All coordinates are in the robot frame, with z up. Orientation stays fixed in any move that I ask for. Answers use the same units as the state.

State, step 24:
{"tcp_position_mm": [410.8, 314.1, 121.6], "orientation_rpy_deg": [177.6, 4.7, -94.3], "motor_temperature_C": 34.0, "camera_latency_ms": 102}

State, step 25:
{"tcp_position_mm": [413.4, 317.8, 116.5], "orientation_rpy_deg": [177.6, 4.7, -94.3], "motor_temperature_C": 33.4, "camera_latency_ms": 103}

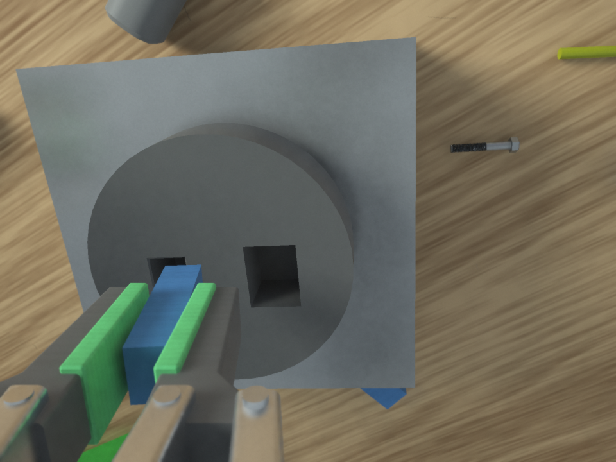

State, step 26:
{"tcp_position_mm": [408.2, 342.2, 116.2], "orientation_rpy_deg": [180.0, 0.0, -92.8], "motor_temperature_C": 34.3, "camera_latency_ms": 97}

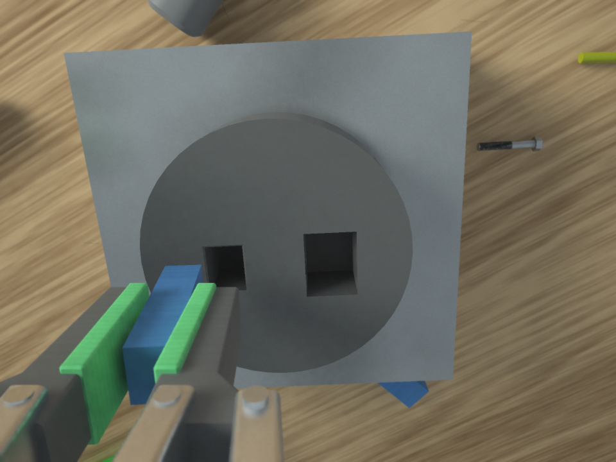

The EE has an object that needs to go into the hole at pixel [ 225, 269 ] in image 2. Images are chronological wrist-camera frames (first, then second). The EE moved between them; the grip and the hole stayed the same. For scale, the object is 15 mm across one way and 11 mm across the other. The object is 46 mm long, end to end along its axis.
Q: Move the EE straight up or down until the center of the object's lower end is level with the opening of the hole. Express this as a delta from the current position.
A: [0.0, 0.0, -17.8]

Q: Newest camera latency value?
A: 97 ms
